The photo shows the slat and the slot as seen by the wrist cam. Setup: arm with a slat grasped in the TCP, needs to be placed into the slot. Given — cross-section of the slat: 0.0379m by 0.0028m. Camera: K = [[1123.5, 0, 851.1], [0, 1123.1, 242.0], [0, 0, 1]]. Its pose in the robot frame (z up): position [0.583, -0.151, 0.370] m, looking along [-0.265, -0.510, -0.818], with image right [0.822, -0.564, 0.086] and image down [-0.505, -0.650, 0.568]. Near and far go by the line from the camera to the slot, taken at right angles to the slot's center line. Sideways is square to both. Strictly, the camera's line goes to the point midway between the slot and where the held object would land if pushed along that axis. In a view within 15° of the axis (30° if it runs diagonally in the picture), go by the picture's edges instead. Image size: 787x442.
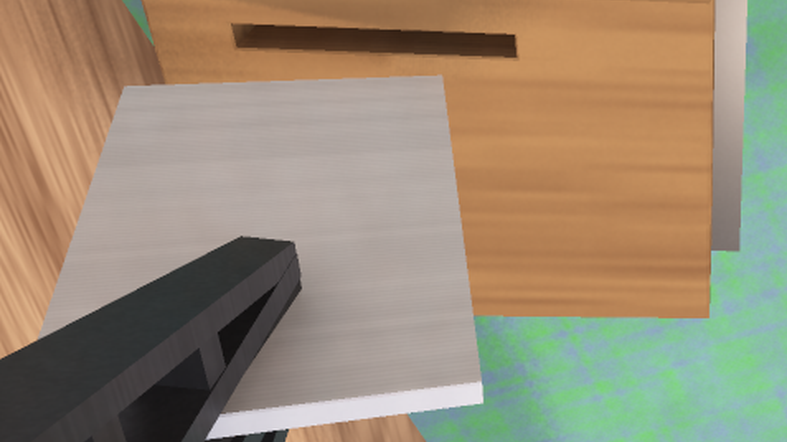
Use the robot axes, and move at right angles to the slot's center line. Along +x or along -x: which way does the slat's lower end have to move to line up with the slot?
+x
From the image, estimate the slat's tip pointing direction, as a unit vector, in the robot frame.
[-0.19, 0.17, -0.97]
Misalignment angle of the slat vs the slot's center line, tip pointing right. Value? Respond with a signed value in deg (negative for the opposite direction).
-12
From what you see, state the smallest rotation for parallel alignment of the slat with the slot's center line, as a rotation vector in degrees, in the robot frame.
[-10, -11, 0]
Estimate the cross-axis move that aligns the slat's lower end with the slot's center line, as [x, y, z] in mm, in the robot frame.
[6.4, -4.0, 0.0]
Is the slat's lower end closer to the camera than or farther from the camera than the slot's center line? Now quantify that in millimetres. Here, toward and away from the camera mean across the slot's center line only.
farther, 5.2 mm
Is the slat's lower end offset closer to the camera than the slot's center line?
no
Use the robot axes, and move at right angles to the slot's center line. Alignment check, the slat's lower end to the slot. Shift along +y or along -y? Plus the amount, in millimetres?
-y, 4.0 mm
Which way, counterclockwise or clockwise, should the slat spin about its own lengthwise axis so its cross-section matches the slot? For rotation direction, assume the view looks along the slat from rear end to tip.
counterclockwise
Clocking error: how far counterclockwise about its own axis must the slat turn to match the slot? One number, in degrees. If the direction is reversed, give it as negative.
+3
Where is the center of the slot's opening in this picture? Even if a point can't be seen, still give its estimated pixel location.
(376, 41)
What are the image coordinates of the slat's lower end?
(291, 89)
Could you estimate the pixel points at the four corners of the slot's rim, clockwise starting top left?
(229, 24), (514, 35), (516, 58), (235, 48)
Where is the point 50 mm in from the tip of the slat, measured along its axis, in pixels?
(270, 319)
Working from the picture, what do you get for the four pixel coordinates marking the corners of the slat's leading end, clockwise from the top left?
(124, 85), (442, 74), (443, 92), (129, 104)
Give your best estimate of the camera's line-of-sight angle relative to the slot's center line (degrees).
30 degrees
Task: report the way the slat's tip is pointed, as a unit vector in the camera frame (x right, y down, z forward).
[-0.33, -0.56, 0.76]
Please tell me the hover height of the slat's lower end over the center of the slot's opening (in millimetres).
13.6 mm
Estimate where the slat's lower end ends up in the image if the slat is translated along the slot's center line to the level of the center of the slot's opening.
(322, 45)
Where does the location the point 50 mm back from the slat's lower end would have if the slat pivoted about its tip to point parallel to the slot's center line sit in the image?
(125, 325)
